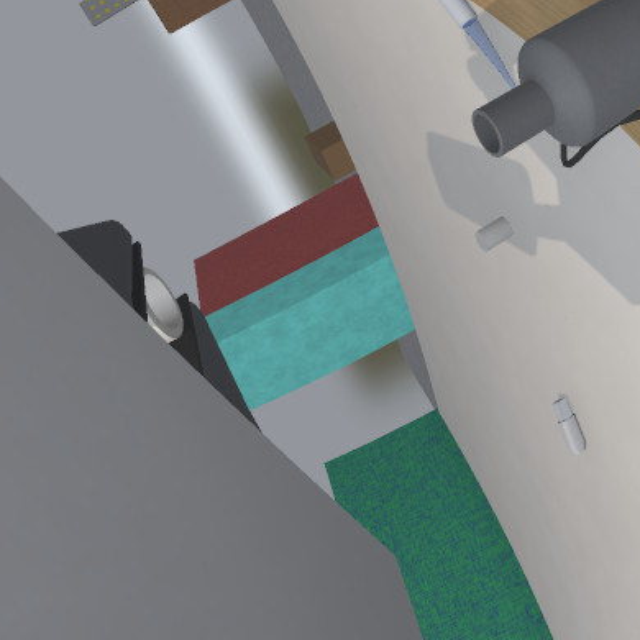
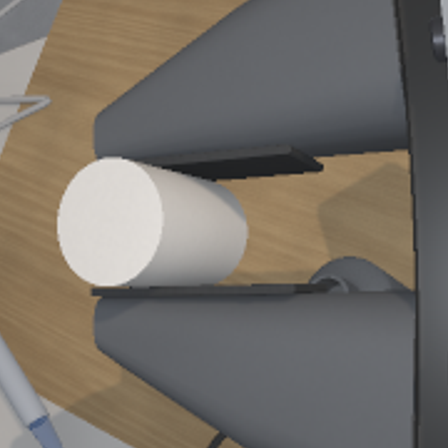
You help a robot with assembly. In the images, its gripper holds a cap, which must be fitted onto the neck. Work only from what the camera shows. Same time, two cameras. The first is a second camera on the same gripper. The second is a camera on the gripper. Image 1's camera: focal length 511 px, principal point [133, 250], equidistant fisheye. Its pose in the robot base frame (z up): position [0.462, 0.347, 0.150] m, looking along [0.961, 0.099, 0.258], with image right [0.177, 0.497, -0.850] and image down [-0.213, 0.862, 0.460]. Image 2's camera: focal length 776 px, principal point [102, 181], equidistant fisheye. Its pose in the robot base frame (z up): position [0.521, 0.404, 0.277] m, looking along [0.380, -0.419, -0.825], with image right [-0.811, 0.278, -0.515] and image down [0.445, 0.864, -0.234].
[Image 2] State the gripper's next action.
Tilt the cap's back end 8° up in the image, pivoting on its leading end. Shift the cap 2 mm down in the image and 1 mm toward the camera. Then push it straight on.
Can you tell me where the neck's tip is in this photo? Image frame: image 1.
[486, 134]
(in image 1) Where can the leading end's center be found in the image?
[161, 301]
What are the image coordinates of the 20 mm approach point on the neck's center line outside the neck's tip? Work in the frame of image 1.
[406, 179]
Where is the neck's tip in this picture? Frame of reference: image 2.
[327, 295]
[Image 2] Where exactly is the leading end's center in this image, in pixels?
[199, 233]
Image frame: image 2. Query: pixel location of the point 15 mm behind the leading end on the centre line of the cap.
[143, 226]
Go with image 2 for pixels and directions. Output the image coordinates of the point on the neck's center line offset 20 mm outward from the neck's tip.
[302, 286]
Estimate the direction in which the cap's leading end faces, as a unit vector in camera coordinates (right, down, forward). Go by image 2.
[0.59, 0.12, 0.80]
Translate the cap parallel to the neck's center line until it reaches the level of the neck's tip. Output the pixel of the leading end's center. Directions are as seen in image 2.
[327, 288]
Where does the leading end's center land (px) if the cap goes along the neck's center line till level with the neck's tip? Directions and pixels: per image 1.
[485, 127]
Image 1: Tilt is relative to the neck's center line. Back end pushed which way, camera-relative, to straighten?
Toward the camera.
